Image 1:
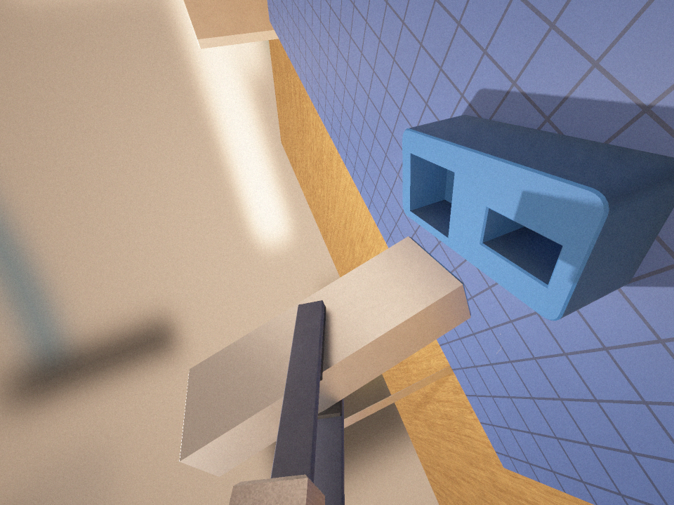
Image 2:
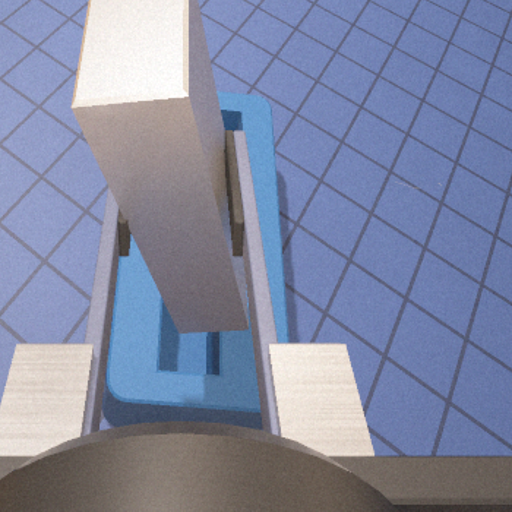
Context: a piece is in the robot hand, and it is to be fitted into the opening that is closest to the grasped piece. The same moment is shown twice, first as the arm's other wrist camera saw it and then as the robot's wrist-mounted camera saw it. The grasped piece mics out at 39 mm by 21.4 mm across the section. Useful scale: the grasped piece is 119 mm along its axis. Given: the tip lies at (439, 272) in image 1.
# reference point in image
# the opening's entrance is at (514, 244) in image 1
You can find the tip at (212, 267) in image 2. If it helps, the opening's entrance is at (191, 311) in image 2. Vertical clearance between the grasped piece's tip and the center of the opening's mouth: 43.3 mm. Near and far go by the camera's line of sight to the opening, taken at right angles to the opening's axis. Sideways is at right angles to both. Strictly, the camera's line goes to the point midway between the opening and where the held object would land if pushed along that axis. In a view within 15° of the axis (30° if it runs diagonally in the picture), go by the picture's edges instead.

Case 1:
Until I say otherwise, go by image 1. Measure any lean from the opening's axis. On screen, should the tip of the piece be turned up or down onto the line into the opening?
down
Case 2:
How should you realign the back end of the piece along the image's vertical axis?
Tilt it up
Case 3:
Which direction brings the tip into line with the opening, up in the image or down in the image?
down
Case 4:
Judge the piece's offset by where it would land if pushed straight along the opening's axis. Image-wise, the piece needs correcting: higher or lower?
Lower
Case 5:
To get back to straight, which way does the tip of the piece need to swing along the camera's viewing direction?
Away from the camera
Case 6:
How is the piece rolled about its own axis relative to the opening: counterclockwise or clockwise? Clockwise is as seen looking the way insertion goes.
counterclockwise
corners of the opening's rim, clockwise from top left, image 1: (487, 208), (561, 246), (546, 285), (481, 243)
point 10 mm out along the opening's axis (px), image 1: (498, 251)
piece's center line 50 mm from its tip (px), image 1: (342, 333)
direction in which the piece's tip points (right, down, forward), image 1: [0.86, -0.52, 0.06]
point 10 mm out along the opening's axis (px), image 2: (195, 302)
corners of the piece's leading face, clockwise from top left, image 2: (183, 214), (238, 210), (246, 327), (182, 331)
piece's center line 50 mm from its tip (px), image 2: (188, 191)
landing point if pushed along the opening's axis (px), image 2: (193, 309)
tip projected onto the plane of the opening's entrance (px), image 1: (514, 242)
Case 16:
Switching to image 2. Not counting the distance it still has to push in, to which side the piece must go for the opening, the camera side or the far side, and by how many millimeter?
To the camera side, 1.0 mm.
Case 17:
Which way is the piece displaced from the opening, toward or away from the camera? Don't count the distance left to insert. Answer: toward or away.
away
